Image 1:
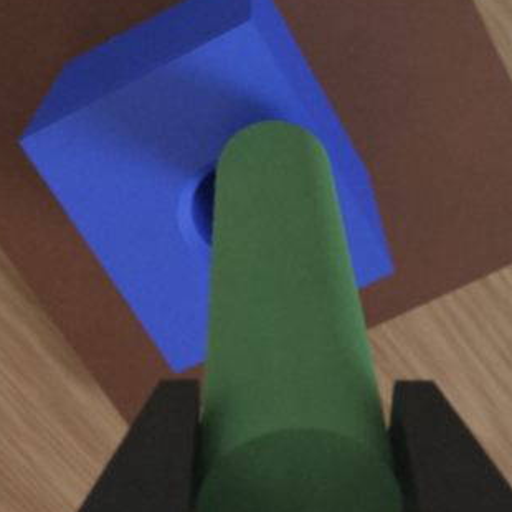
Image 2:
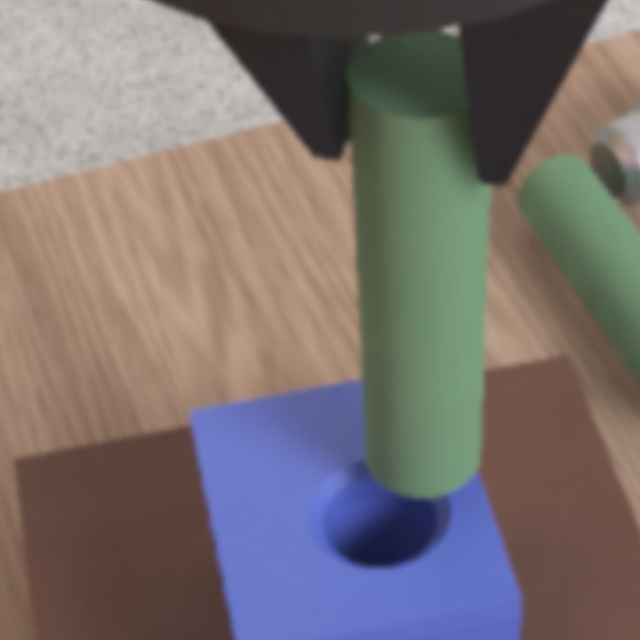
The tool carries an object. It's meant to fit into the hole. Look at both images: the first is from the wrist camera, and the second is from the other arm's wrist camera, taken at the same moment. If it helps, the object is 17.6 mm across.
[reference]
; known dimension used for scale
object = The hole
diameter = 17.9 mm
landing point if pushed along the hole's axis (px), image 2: [423, 472]
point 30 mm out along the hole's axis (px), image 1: [243, 322]
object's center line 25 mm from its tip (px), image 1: [279, 255]
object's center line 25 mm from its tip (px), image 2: [422, 335]
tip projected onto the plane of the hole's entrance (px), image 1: [273, 161]

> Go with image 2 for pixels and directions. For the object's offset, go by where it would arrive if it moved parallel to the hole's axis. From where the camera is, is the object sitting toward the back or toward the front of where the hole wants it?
back
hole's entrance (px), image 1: [245, 215]
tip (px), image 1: [273, 173]
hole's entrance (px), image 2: [379, 512]
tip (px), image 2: [423, 453]
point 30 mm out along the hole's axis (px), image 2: [370, 373]
